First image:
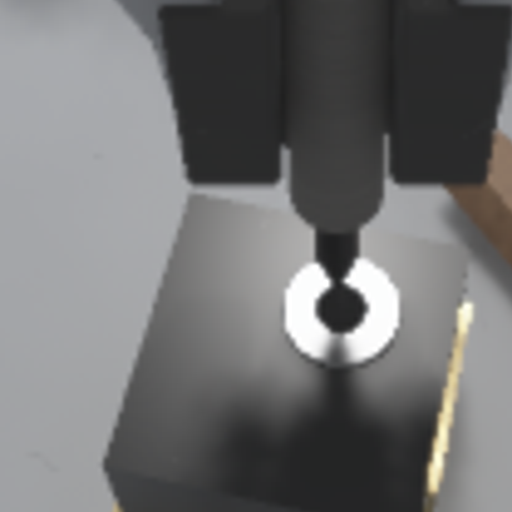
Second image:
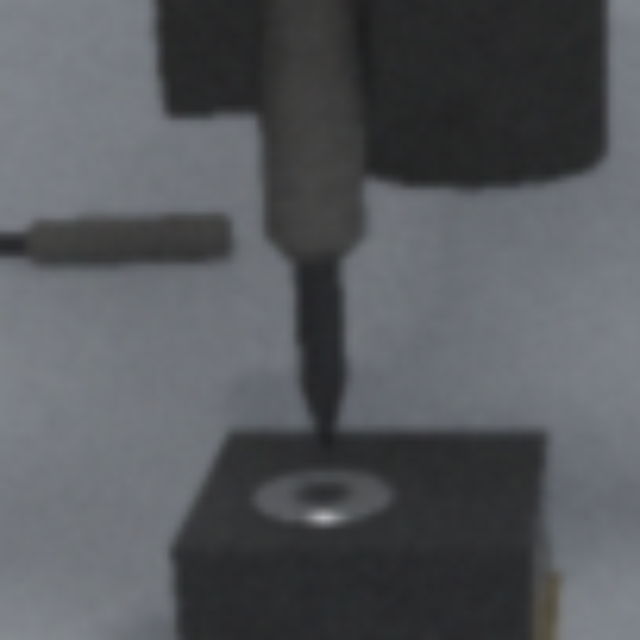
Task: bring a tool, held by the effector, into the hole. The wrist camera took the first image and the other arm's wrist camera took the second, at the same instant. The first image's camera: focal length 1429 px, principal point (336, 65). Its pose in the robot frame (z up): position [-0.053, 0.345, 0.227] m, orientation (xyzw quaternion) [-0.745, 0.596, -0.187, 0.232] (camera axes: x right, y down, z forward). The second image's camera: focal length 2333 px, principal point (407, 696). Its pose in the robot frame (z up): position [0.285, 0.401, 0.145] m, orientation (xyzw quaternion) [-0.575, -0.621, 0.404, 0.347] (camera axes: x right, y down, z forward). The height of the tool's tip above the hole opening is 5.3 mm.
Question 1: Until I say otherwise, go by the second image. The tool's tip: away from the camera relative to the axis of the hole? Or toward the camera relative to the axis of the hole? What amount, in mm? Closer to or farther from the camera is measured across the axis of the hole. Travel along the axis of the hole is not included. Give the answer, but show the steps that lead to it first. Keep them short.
The second image: bottom at (326, 452), hole at (322, 493)
The first image: bottom at (336, 286), hole at (341, 308)
Let g be the gap along the axis, d the offset away from the second image's camera, and s the offset to the right in the second image
s ≈ 0.7 mm
In the second image it looks 4.8 mm out along the axis: 0.94 g + 0.35 d = 4.8
In the first image it looks 2.8 mm out along the axis: 0.42 g - 0.9 d + 0.06 s = 2.8
Solving: g = 5.3 mm, d = -0.6 mm
So: 0.6 mm toward
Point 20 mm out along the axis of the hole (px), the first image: (342, 238)
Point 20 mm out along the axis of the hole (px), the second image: (314, 328)
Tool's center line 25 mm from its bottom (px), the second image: (316, 241)
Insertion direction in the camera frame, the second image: [0.03, 0.90, 0.43]
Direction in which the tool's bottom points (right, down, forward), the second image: [0.03, 0.90, 0.43]
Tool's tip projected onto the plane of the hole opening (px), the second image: (328, 494)
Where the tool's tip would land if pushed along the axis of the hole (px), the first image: (336, 304)
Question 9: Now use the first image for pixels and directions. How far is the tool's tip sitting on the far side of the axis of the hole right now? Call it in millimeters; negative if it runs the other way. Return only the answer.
0.6
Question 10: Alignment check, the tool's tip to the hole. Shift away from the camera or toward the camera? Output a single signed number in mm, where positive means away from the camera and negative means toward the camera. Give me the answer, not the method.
-0.6
